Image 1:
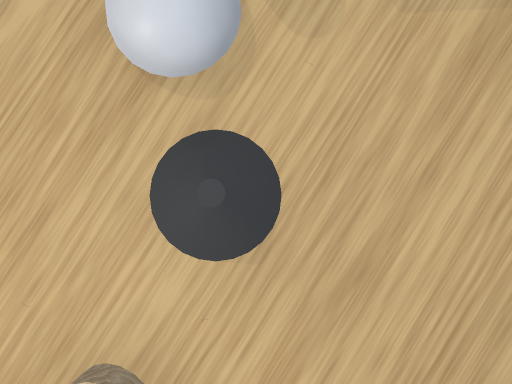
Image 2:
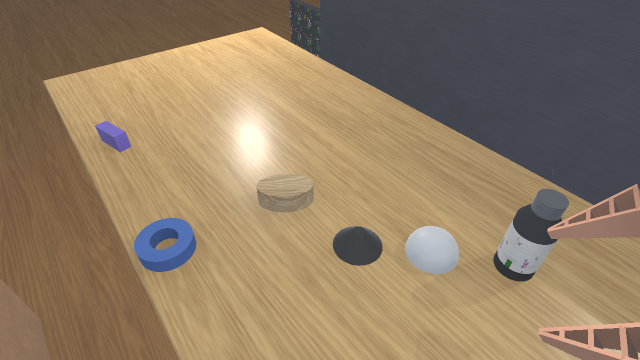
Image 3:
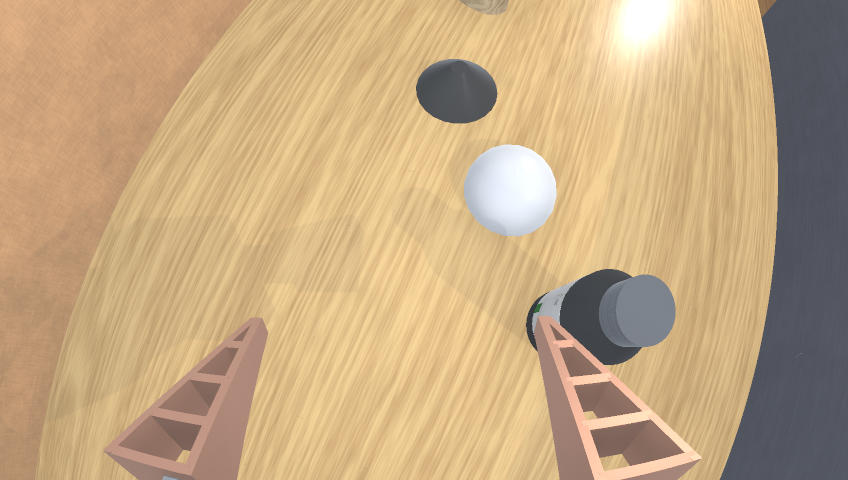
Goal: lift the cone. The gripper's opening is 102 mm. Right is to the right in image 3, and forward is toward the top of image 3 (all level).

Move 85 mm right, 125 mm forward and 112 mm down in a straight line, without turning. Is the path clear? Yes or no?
No
